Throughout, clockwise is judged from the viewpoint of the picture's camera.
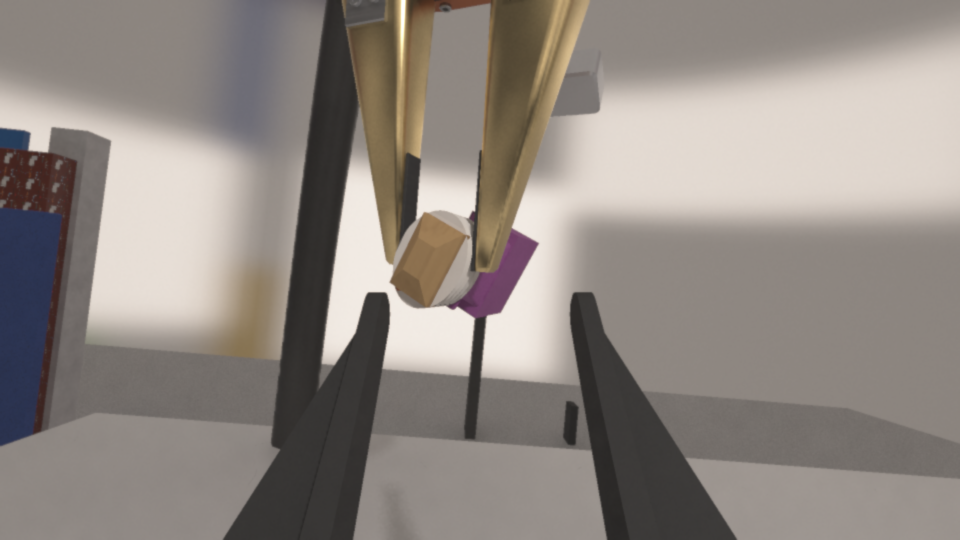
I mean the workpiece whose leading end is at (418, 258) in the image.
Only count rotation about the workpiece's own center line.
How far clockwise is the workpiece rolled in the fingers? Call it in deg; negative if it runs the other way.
25
